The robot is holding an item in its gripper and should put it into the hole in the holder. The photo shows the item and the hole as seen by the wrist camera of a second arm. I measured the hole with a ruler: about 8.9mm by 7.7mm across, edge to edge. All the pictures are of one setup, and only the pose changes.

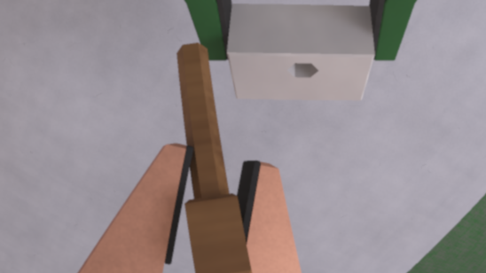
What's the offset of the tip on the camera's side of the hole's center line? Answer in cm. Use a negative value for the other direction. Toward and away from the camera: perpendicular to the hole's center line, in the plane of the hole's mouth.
0.75
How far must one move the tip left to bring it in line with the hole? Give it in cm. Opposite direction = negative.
-3.03
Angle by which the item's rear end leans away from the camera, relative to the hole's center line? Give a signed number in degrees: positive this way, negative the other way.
0.4
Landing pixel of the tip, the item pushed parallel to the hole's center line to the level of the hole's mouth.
[192, 47]
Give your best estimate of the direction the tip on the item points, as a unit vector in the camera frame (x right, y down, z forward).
[-0.22, -0.83, 0.52]
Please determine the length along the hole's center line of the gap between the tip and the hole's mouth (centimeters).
0.11

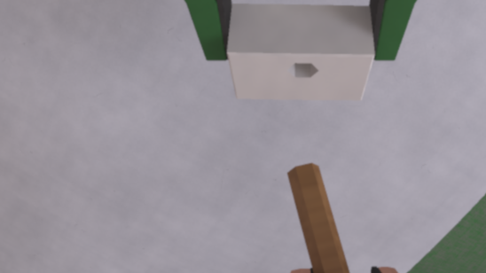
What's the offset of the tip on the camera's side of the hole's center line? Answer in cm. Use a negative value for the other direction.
-0.01
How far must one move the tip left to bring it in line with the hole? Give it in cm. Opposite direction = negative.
0.00
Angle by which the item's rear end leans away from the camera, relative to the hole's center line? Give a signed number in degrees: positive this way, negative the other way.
0.2
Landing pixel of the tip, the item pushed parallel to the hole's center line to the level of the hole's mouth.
[303, 70]
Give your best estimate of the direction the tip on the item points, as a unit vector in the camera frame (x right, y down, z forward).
[-0.25, -0.81, 0.54]
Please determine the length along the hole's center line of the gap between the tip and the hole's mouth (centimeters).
2.88

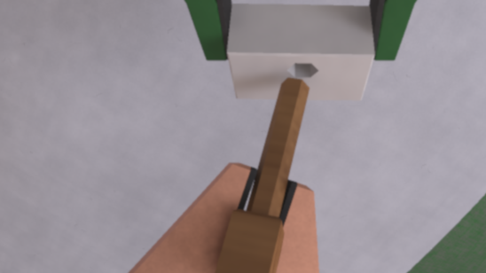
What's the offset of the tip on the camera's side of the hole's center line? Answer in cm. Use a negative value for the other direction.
-0.34
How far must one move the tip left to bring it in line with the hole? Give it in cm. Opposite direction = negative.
-0.21
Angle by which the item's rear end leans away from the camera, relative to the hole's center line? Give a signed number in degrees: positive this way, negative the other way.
-6.7
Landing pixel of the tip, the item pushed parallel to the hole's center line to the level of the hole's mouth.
[295, 76]
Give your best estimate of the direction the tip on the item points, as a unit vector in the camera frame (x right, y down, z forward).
[0.20, -0.74, 0.64]
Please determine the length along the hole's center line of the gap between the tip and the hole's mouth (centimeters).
0.30

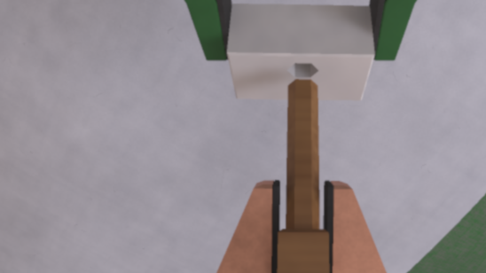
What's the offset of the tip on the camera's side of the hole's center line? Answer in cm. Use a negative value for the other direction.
0.00
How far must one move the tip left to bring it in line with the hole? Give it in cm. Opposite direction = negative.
0.00
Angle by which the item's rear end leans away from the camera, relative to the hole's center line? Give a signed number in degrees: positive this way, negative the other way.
0.0
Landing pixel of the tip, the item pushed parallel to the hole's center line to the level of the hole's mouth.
[302, 70]
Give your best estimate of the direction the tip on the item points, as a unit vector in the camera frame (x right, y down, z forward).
[0.00, -0.83, 0.56]
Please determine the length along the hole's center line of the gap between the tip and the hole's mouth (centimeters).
0.48

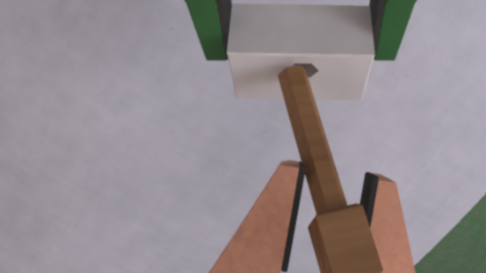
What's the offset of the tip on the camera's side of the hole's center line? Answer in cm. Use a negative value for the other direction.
0.06
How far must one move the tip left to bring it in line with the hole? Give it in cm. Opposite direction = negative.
-0.31
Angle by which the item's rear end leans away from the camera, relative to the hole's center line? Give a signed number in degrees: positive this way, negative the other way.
0.6
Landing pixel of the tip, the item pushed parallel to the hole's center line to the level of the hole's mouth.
[291, 69]
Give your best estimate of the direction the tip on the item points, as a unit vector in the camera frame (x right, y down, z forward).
[-0.25, -0.81, 0.53]
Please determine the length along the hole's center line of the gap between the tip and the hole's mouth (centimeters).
0.12

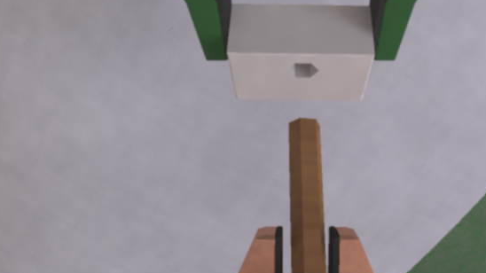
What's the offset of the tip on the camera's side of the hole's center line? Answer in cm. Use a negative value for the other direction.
0.37
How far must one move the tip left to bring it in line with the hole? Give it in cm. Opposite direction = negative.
0.04
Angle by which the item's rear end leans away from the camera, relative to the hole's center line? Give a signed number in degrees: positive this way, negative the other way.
-0.1
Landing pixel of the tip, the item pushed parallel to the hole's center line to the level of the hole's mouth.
[304, 63]
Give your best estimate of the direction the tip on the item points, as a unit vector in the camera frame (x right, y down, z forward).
[-0.02, -0.83, 0.56]
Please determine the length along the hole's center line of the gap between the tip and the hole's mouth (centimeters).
1.80

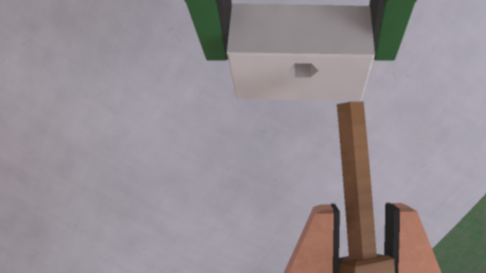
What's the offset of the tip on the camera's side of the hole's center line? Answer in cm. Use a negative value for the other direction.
0.13
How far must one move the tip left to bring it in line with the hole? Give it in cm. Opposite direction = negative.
1.25
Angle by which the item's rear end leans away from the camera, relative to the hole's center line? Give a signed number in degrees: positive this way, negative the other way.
17.8
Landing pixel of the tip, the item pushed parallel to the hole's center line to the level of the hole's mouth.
[348, 66]
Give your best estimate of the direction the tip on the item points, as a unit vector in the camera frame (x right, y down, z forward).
[-0.07, -0.96, 0.28]
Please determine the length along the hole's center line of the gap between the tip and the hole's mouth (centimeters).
1.14

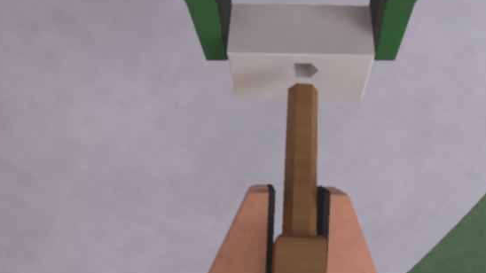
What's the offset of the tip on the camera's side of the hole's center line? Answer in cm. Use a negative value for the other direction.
0.02
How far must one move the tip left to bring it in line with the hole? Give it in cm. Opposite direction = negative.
0.00
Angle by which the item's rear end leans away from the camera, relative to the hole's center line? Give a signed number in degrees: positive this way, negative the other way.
-0.1
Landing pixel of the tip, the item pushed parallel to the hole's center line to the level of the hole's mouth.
[303, 70]
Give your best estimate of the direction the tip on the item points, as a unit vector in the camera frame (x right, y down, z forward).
[0.03, -0.83, 0.56]
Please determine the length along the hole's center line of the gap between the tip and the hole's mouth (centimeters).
0.62
